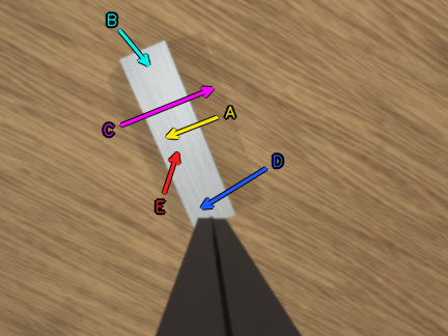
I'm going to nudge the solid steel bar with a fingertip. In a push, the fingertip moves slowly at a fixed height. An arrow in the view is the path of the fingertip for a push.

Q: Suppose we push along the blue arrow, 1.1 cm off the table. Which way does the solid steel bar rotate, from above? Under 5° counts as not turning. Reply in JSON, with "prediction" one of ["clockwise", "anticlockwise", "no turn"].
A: {"prediction": "clockwise"}
